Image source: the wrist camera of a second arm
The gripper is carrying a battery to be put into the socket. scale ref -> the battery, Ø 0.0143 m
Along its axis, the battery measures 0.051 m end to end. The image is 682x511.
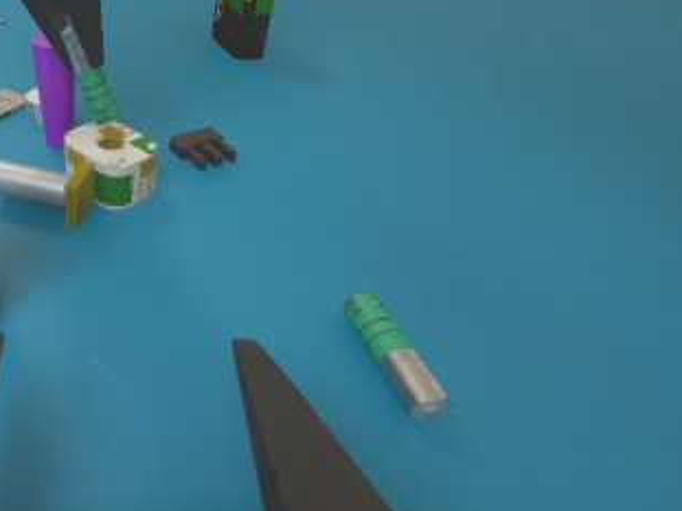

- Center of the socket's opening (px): (111, 141)
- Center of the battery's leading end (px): (106, 120)
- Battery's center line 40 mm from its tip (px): (80, 46)
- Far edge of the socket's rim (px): (111, 134)
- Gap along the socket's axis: 12.0 mm
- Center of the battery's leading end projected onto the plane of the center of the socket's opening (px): (106, 140)

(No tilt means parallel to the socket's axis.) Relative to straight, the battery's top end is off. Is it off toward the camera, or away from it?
away

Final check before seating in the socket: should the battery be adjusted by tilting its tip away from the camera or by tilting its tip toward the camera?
It should be adjusted by tilting its tip 9° away from the camera.

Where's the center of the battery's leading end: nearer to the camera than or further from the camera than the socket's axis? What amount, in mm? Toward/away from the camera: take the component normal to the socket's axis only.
Hard to tell from this view: somewhere between 1.0 mm nearer and 9.0 mm further. I'd look again from closer, or from another side.
